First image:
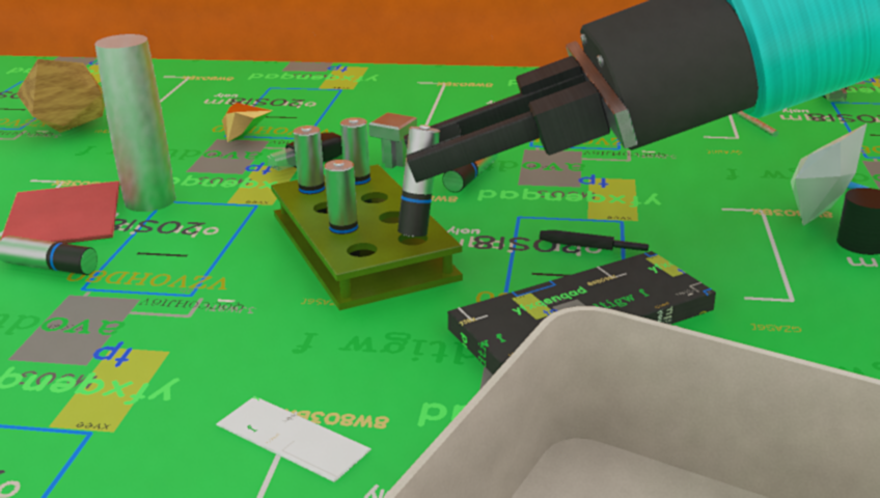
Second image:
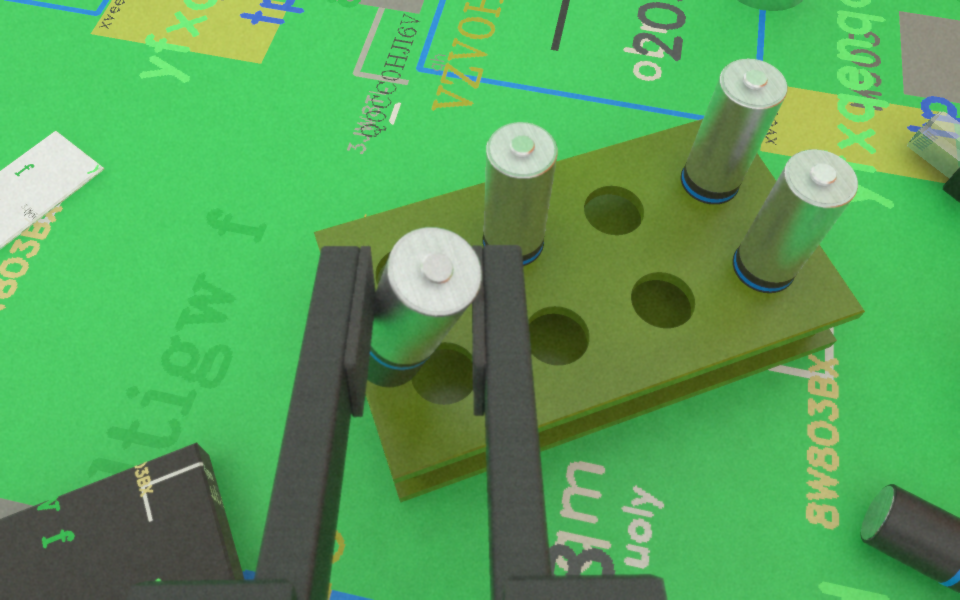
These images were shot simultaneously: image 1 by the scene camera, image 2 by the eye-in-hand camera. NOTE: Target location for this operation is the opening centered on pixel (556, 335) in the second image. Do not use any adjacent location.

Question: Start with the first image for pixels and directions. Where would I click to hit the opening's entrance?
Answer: (392, 217)

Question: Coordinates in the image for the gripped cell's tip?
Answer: (412, 233)

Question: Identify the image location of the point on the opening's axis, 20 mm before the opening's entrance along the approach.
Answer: (391, 181)

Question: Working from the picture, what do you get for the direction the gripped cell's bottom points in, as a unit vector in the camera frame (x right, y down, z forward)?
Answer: [-0.12, 0.96, 0.24]

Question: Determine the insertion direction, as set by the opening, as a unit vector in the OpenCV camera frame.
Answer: [0.02, 0.88, 0.47]

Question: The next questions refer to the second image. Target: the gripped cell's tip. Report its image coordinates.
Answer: (388, 354)

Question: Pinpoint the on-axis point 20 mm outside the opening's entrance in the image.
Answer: (566, 291)

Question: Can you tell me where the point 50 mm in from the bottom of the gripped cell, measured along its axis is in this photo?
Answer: (435, 270)

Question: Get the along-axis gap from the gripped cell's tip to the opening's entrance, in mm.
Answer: 8.7 mm

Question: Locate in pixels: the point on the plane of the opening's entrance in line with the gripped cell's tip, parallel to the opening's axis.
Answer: (391, 370)

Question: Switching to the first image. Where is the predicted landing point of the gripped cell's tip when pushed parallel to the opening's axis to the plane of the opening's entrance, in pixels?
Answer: (413, 249)

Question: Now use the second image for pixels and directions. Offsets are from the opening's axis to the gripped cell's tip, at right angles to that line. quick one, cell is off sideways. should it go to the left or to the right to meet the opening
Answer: to the right

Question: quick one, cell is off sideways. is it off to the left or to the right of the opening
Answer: to the left

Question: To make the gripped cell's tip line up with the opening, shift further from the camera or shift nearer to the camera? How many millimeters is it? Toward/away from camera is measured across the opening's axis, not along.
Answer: further, 9.5 mm

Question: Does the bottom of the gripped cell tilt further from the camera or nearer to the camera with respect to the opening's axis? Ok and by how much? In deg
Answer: further, 9 degrees

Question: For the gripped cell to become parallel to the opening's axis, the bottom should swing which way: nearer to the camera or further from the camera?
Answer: nearer

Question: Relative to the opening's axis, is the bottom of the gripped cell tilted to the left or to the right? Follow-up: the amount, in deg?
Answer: left, 14 degrees

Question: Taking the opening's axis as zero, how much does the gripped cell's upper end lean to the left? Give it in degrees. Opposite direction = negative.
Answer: -14

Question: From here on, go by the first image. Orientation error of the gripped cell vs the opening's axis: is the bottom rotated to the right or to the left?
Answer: left
